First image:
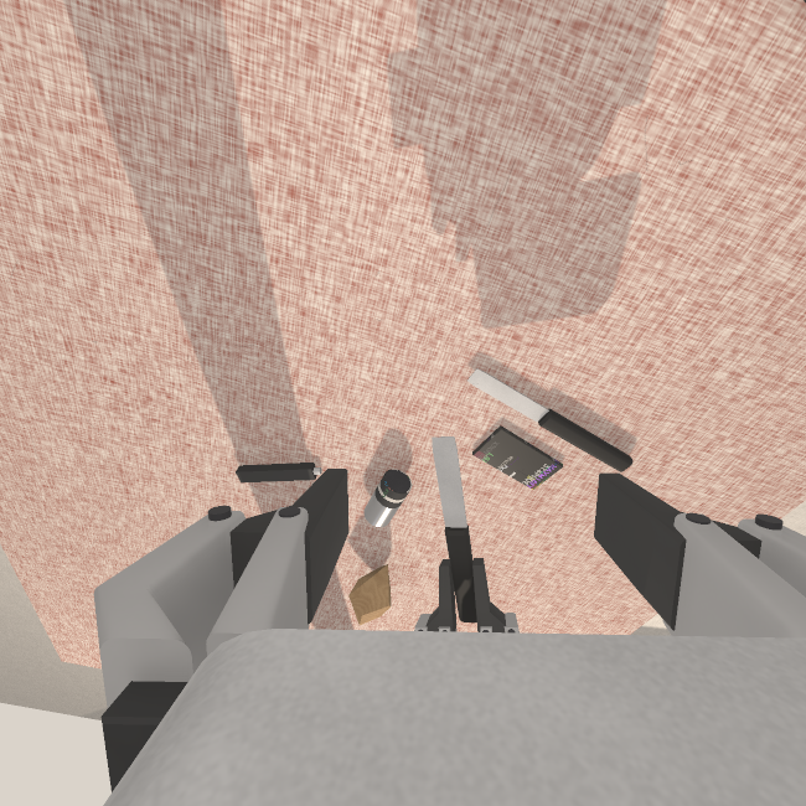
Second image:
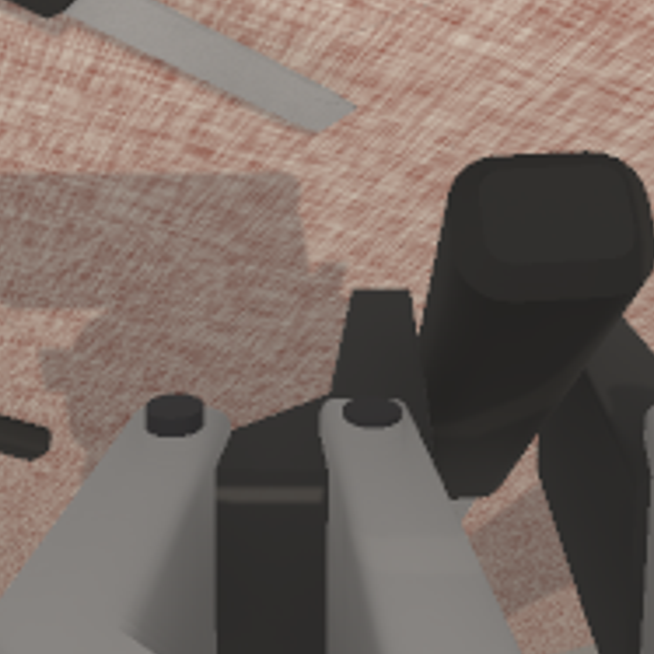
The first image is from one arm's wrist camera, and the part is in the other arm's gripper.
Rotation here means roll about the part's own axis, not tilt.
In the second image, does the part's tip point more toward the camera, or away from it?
away
